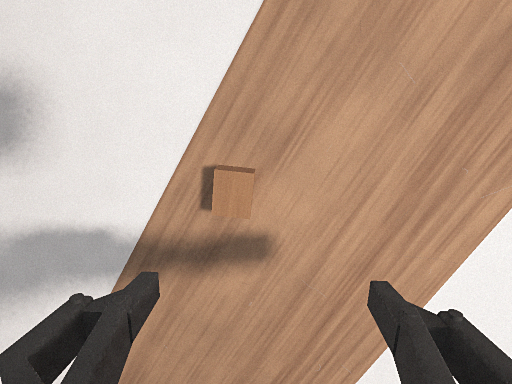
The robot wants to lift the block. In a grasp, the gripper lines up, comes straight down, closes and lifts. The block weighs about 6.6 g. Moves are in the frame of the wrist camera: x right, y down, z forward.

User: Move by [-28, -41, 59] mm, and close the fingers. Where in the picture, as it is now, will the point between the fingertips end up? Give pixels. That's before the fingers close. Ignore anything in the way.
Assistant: [216, 193]

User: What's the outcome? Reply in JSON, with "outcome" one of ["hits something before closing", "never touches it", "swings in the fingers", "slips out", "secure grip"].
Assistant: {"outcome": "secure grip"}

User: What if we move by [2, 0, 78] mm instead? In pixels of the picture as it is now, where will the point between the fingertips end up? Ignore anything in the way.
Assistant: [262, 252]

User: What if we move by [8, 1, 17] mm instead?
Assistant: [279, 279]

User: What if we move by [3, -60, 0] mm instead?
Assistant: [270, 149]
